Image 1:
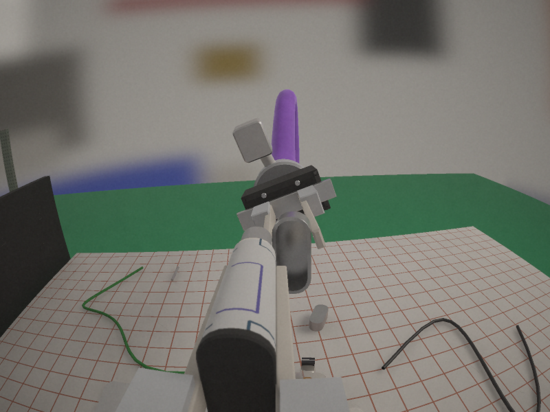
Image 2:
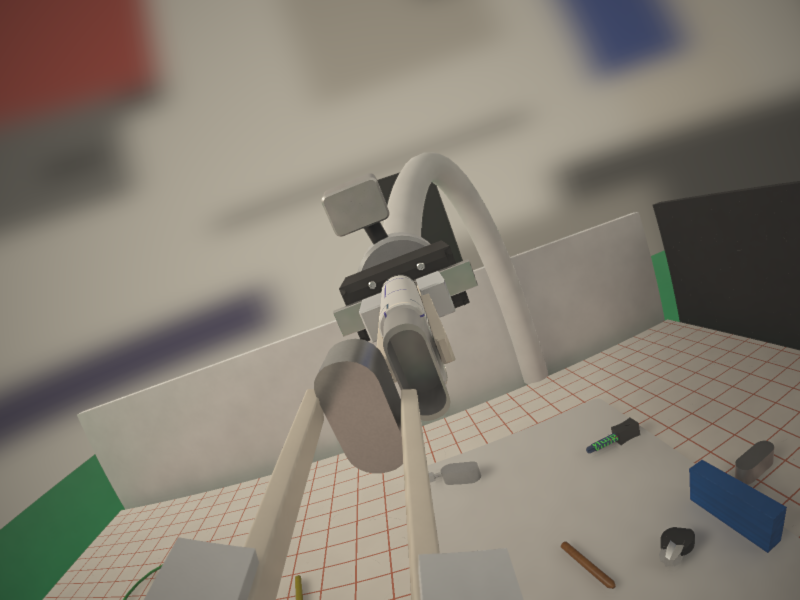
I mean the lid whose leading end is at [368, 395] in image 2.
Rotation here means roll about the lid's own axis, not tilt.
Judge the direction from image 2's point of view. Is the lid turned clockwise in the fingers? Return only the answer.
No
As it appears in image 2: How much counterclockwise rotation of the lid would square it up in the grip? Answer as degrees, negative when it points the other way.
-19
